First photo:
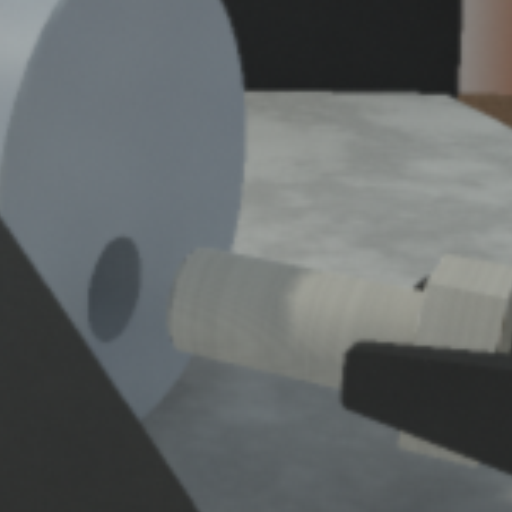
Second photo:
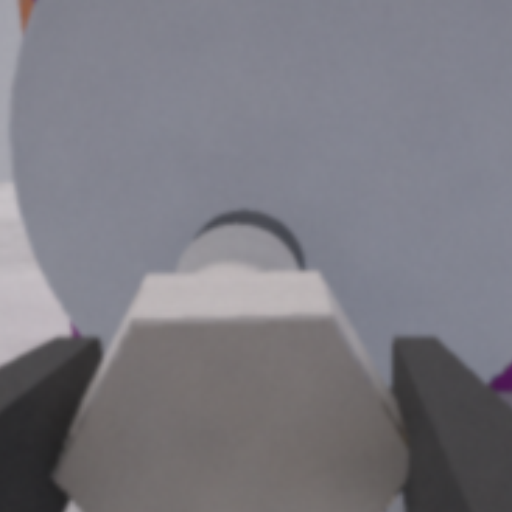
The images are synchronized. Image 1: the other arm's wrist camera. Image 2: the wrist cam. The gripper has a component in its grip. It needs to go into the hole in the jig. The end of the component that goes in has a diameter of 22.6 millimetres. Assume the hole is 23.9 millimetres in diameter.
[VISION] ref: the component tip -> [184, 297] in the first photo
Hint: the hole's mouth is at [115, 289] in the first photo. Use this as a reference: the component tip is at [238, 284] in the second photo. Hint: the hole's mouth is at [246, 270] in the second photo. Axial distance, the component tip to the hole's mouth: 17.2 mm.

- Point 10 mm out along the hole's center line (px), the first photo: [155, 297]
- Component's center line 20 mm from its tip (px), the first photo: [271, 316]
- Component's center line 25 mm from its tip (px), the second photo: [238, 331]
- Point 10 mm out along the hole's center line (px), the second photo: [243, 283]
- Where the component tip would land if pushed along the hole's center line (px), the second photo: [244, 262]
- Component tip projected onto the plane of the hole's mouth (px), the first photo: [114, 282]

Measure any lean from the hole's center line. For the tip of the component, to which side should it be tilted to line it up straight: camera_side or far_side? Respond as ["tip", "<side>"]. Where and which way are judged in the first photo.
["tip", "far_side"]

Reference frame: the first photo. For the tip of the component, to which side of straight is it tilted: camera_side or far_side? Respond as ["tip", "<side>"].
["tip", "camera_side"]

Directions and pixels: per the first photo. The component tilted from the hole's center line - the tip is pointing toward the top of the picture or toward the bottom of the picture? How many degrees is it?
0°

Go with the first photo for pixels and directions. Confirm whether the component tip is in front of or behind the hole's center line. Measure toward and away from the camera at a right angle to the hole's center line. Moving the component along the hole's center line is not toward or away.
In front

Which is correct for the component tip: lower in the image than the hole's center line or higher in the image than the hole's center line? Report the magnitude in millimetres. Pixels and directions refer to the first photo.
Higher, 1 mm

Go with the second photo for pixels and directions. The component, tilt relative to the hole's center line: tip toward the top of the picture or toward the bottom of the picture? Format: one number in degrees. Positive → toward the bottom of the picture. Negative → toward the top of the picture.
-2

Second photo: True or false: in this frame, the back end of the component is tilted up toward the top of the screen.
False

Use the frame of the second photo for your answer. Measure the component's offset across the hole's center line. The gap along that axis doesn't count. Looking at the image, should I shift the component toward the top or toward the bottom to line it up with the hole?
Shift it toward the bottom of the image.

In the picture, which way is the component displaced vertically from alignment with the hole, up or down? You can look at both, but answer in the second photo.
Up
